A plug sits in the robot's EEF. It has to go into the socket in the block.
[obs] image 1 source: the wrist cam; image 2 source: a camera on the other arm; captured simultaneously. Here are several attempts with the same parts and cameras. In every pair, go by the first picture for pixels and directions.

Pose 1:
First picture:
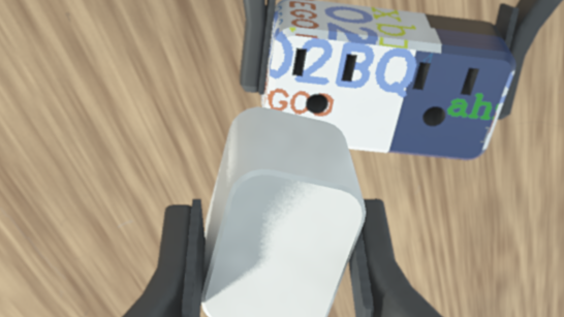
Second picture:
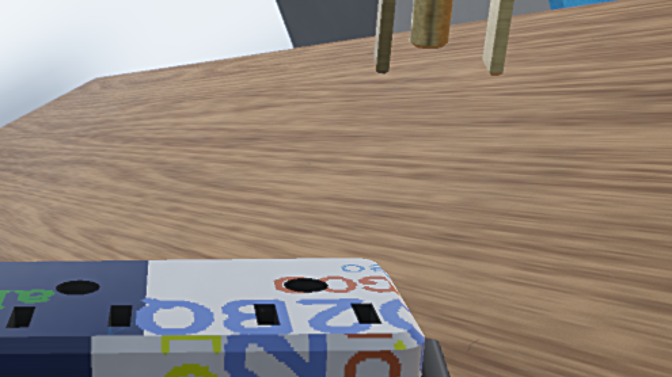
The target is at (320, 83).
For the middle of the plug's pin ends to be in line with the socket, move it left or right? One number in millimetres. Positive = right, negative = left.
13
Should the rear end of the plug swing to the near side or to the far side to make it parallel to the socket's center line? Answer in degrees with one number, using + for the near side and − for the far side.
-7
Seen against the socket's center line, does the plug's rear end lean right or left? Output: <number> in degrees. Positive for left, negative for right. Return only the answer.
-2
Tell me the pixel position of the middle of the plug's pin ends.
(270, 148)

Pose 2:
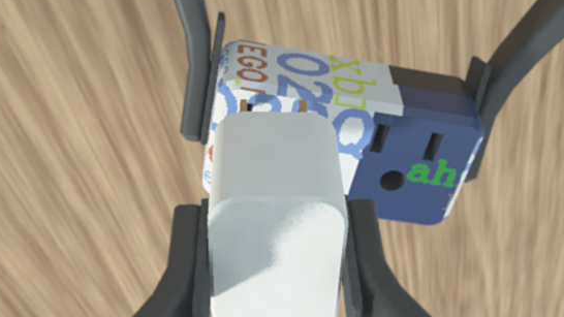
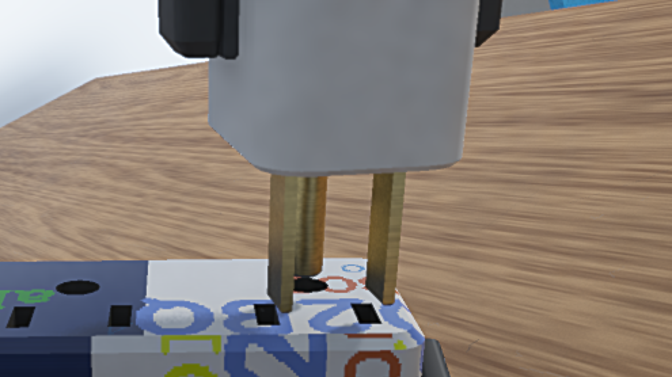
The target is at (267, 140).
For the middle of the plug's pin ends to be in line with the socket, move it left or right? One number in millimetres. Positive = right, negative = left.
-1
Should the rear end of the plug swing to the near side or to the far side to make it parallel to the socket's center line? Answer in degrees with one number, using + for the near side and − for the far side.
0
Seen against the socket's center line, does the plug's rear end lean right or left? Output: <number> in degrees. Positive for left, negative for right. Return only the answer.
0
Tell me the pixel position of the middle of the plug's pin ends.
(272, 131)

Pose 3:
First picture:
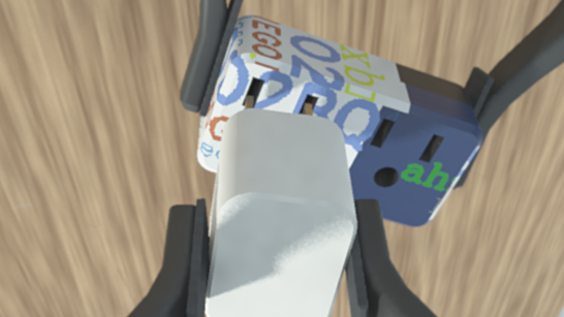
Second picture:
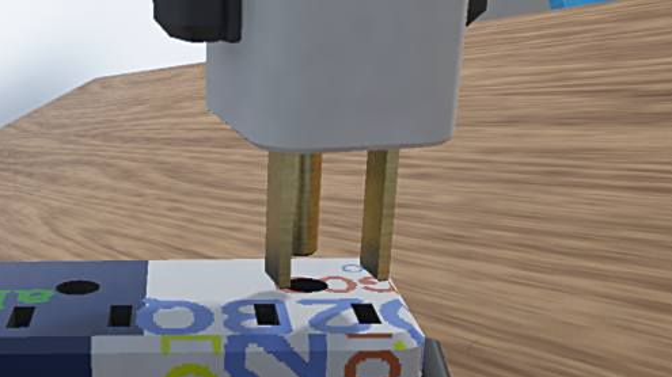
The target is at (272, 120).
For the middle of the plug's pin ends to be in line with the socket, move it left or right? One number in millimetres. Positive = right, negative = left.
0
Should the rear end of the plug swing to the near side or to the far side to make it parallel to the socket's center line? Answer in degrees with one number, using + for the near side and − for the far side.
0
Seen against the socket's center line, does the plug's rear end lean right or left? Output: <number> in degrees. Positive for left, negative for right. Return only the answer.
0
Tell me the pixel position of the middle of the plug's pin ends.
(272, 131)

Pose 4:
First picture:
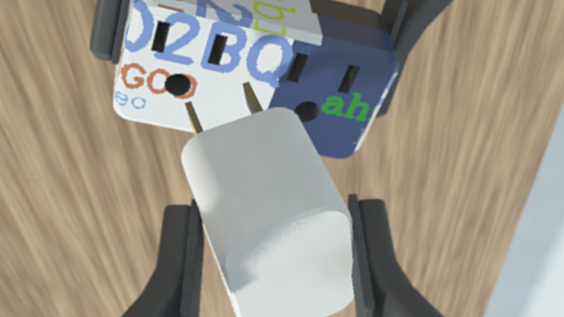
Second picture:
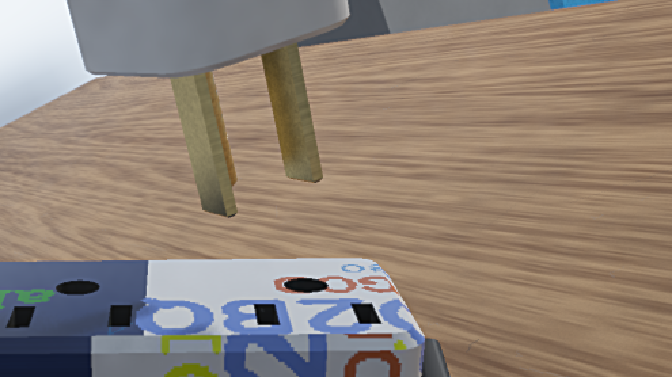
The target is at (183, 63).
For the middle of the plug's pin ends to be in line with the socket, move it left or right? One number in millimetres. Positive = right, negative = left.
-8
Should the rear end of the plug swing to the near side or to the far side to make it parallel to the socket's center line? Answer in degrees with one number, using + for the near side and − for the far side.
4
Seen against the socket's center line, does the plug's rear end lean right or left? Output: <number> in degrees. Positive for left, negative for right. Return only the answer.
-13
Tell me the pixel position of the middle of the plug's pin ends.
(223, 119)

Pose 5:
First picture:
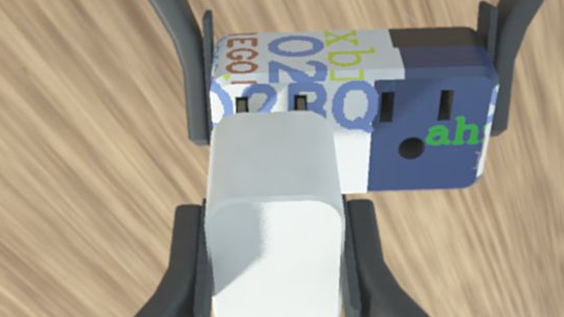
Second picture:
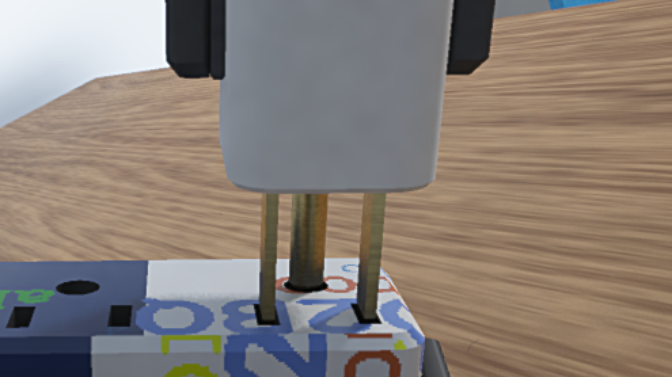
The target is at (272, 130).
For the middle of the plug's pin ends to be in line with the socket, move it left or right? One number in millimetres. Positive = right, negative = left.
0
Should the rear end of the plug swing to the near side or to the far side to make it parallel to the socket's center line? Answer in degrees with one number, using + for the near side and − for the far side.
0
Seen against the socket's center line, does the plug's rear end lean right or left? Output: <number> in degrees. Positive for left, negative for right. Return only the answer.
0
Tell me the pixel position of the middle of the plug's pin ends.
(272, 131)
